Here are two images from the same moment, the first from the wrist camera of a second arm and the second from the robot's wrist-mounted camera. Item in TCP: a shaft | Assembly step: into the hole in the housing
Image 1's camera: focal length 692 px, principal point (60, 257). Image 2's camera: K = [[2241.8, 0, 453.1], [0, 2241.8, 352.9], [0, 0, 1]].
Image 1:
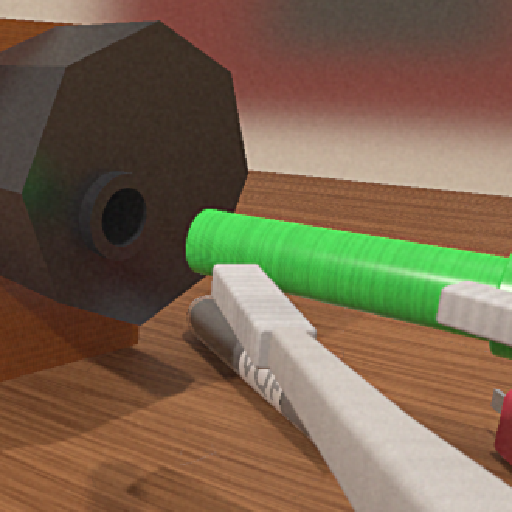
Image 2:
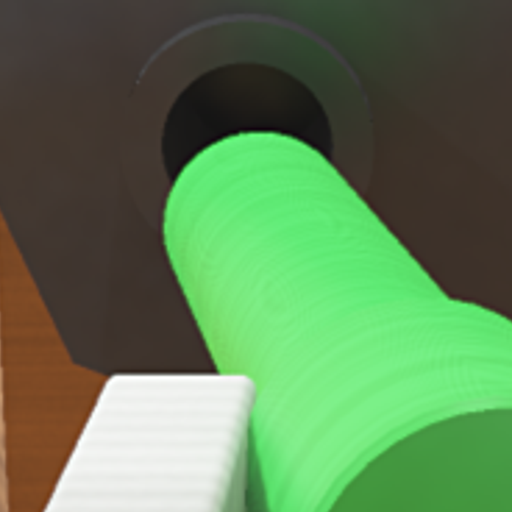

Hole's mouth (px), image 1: (124, 217)
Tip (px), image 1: (204, 241)
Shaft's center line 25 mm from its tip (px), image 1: (295, 259)
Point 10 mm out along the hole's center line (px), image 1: (148, 223)
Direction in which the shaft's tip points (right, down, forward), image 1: [-0.71, -0.19, 0.67]
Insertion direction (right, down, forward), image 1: [-0.59, -0.22, 0.77]
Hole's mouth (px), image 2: (247, 147)
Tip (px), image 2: (258, 226)
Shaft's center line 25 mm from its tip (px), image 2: (302, 294)
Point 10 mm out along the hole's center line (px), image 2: (244, 168)
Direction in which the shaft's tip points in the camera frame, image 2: [-0.22, -0.27, 0.94]
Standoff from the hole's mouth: 29.3 mm
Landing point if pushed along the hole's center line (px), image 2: (265, 158)
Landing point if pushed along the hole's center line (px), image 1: (129, 220)
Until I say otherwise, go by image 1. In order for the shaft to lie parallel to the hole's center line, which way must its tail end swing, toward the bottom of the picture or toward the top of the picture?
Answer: Down
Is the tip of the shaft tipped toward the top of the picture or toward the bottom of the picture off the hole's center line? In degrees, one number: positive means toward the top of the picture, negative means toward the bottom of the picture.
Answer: -3
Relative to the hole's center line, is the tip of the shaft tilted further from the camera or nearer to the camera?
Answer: Nearer
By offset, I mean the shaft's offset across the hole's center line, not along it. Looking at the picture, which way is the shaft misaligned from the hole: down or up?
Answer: Down
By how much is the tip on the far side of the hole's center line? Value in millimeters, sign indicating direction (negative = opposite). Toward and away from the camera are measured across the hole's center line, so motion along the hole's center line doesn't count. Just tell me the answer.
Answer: +2.0
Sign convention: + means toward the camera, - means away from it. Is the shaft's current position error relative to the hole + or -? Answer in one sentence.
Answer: The error is -.
